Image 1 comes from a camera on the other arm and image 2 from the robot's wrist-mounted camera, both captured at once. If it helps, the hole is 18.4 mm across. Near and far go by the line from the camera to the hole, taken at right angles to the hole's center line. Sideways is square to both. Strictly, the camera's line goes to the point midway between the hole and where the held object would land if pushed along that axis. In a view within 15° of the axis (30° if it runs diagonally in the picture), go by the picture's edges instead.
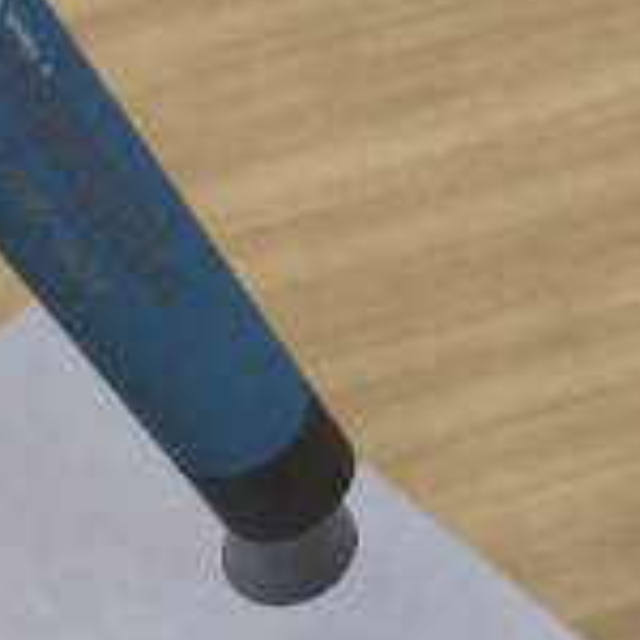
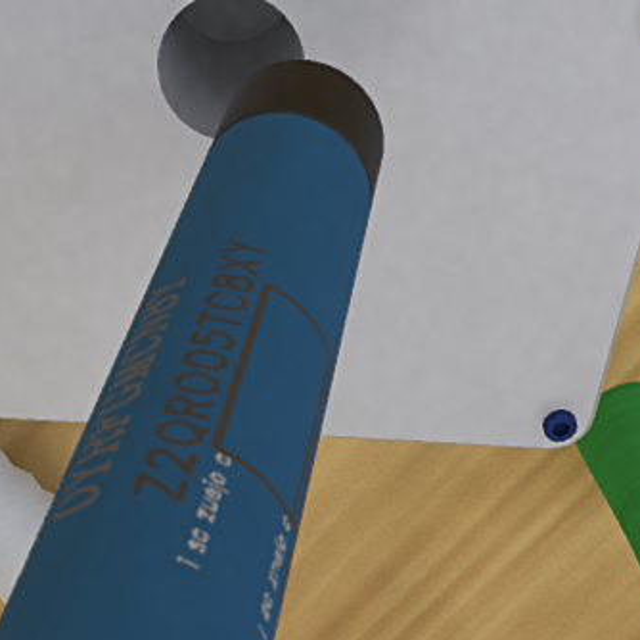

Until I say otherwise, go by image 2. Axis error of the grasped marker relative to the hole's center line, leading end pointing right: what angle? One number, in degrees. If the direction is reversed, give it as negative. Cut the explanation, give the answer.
10.7
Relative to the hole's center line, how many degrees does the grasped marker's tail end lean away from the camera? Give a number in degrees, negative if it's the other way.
2.2
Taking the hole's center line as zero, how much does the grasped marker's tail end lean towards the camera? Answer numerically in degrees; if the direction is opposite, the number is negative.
-2.2
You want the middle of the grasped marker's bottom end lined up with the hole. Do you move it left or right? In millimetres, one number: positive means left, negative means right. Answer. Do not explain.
8
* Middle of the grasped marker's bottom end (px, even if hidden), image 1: (289, 485)
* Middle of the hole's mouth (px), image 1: (289, 546)
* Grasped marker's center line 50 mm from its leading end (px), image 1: (75, 201)
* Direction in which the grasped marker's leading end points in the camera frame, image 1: [0.23, 0.56, 0.80]
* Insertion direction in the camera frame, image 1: [0.06, 0.51, 0.86]
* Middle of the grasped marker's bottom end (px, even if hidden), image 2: (304, 136)
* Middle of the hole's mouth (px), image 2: (231, 69)
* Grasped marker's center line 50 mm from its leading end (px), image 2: (219, 396)
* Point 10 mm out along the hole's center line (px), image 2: (231, 99)
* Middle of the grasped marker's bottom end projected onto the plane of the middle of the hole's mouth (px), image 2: (297, 65)
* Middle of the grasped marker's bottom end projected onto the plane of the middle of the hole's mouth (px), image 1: (335, 574)
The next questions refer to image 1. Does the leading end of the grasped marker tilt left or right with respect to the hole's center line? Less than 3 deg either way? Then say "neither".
Right
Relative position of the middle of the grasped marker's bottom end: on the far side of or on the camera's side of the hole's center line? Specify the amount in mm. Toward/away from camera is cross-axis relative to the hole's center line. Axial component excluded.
Camera's side, 7 mm
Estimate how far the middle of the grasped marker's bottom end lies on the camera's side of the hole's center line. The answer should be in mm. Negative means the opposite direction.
7
